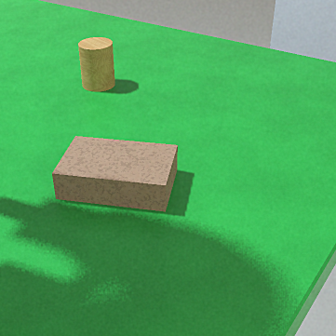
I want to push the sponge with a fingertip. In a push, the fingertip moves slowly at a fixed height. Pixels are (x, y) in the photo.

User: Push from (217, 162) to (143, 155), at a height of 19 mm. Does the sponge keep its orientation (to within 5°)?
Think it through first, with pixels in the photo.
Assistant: In the photo, it goes mostly left.
The center of mass is at (117, 171). Projected to the push's height, it's at (117, 165).
The push's line passes above the center of mass.
Pushing left, above the center of mass, turns it counterclockwise.
Answer: No.
